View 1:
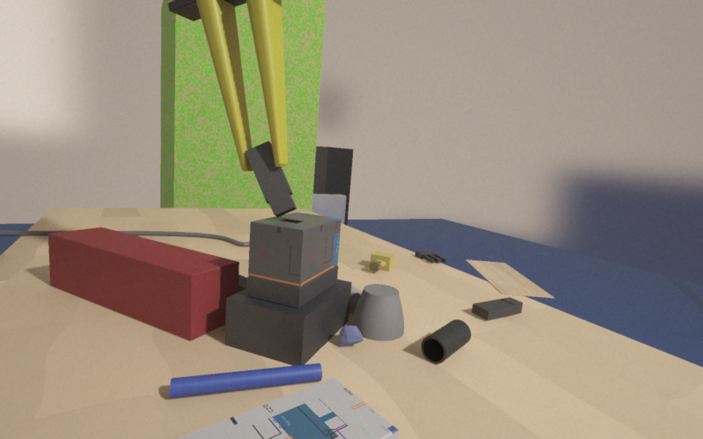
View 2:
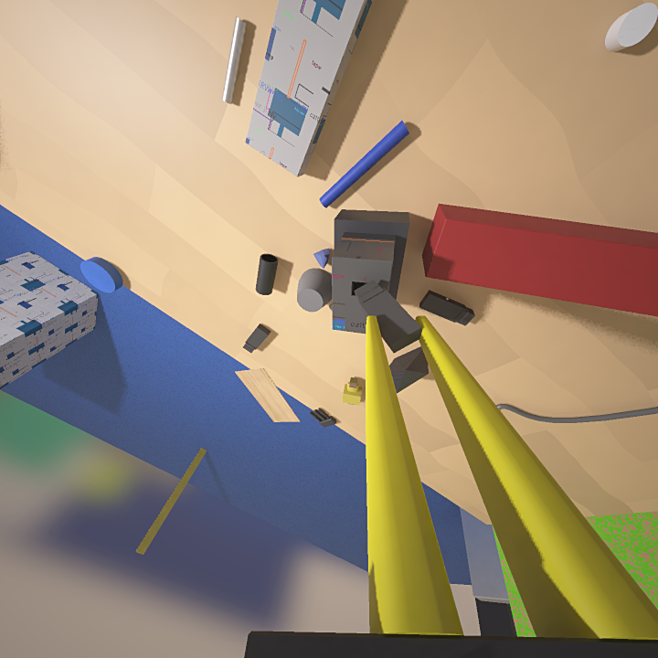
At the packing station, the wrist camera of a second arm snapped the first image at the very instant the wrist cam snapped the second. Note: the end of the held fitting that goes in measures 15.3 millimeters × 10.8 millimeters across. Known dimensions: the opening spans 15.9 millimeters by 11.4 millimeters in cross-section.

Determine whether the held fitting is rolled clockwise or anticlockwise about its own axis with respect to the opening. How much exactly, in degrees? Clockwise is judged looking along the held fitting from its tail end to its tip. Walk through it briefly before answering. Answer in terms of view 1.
Across its tip, its midline runs from [276, 216] to [295, 208]
Matched to the opening, that would run from [278, 216] to [293, 208]
So it's rolled about 22° anticlockwise
=> 22° anticlockwise

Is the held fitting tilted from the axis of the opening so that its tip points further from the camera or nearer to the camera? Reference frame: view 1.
Nearer

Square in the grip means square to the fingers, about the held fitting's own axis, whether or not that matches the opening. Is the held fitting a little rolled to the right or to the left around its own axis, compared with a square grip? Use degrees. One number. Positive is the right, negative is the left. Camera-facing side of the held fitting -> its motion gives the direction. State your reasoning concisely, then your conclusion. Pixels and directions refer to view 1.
Across its tip, its midline runs from [276, 216] to [295, 208]
Square in the fingers, that would run from [278, 216] to [293, 208]
So it's rolled about 22° to the right
=> 22

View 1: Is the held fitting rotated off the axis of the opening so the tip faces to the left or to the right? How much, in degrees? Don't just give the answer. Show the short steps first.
Tip at [285, 212]
50 mm back along its center line: [259, 150]
If it were straight, that would be at [289, 141]
The difference has a component of 30.8 px to the left
At about 1.44 px/mm, that's 30.8 / 1.44 = 21.4 mm
Its tail end leans asin(21.4 / 50) = 25° that way, so its tip points to the right
=> 25° right

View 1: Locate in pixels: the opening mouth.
[290, 220]

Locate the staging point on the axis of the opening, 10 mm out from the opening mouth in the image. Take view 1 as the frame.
[291, 207]

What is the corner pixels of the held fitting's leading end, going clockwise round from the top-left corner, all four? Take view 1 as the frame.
[274, 215], [293, 207], [296, 209], [278, 217]

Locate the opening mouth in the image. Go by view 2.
[362, 289]

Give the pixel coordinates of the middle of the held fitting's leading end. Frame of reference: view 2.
[365, 290]

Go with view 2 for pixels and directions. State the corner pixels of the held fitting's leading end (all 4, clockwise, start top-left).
[354, 290], [373, 280], [376, 290], [358, 300]

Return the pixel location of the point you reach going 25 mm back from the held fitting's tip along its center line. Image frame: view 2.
[383, 311]

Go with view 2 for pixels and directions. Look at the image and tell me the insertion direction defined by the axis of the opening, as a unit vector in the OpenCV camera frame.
[0.22, -0.60, 0.77]

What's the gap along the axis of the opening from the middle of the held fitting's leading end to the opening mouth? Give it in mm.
6.2 mm

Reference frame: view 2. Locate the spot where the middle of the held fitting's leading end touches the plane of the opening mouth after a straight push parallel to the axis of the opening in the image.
[366, 286]

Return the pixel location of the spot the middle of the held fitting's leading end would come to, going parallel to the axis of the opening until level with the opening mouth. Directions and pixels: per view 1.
[285, 220]
